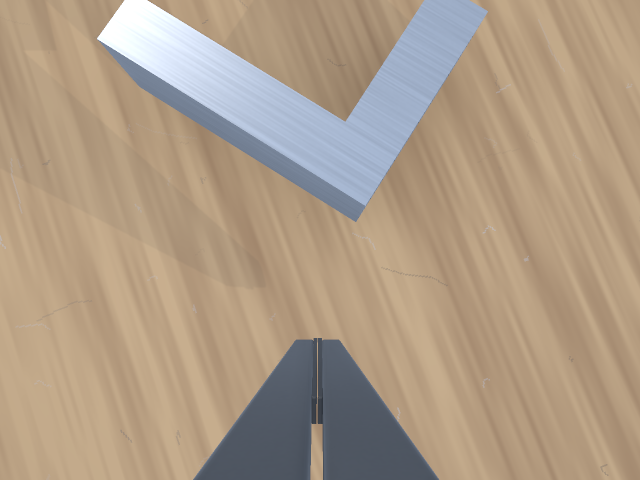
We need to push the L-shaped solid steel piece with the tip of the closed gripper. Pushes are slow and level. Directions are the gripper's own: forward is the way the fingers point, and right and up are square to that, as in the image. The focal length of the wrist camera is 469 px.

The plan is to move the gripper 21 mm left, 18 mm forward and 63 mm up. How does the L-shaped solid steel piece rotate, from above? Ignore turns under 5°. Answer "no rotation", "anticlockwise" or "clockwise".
clockwise

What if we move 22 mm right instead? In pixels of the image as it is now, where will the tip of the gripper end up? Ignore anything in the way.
(405, 348)
